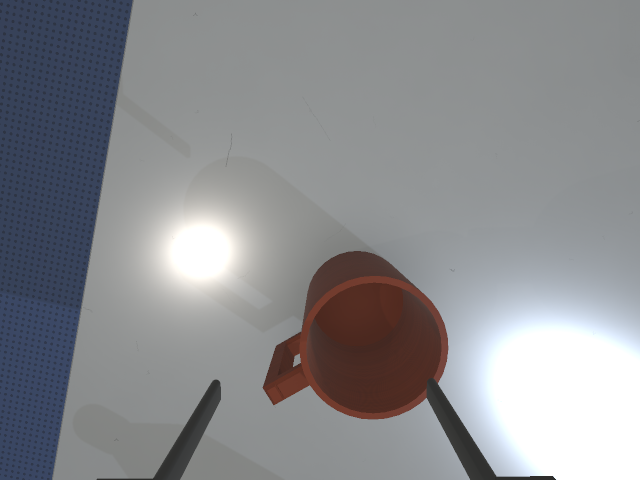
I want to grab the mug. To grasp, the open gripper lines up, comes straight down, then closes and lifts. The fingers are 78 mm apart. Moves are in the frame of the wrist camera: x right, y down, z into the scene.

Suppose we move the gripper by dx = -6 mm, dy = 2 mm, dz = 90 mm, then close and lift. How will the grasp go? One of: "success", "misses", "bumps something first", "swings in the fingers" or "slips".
success

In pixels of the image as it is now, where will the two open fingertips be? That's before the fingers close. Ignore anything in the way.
(249, 335) and (375, 334)

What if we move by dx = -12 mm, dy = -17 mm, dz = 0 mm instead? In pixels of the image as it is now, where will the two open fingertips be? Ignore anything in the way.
(189, 346) and (393, 344)

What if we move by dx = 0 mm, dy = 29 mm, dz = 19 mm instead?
(233, 439) and (413, 438)
